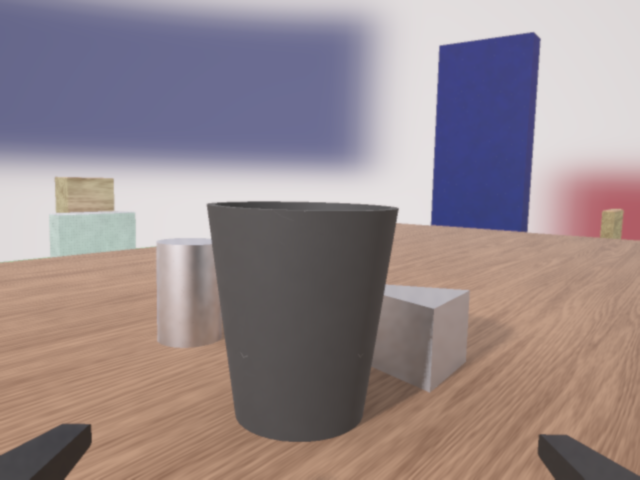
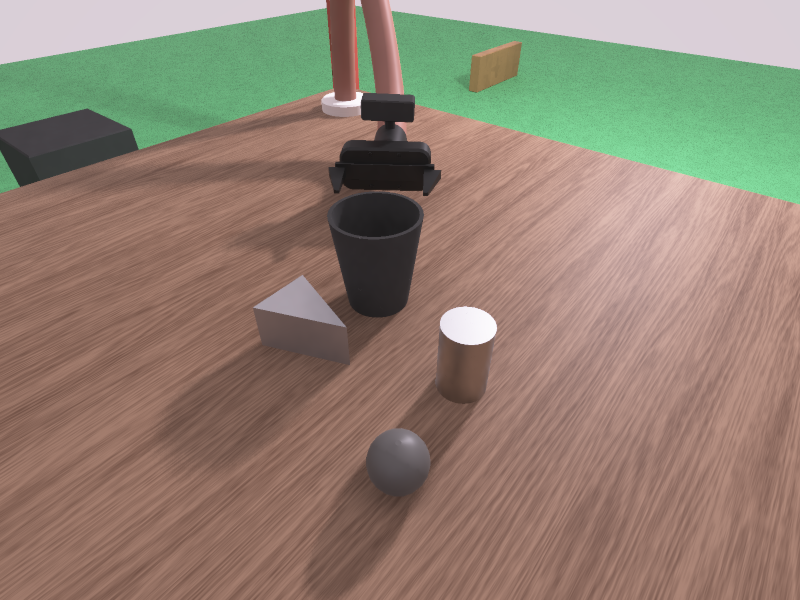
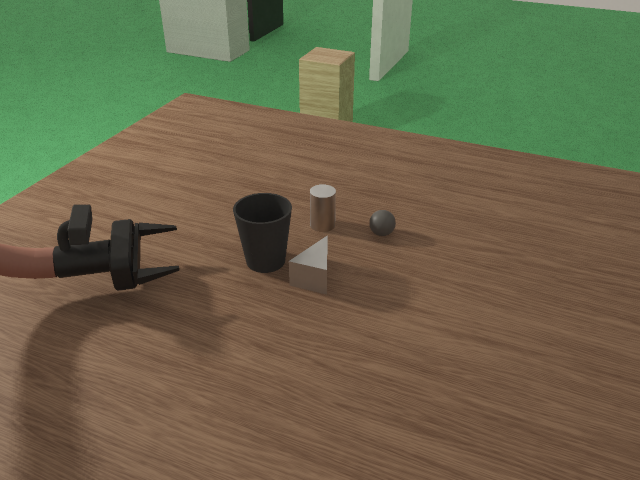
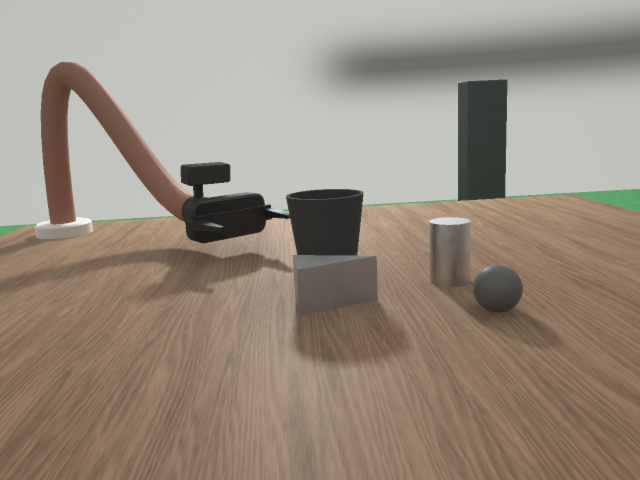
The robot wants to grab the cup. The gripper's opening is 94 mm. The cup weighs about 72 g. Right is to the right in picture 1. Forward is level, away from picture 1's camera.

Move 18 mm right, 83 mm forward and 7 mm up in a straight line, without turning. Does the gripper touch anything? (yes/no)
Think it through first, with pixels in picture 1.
Path of the gripper's tip: (314, 438) to (366, 311)
Height above the table: 50 mm to 57 mm
Nothing is in the way.
Answer: no
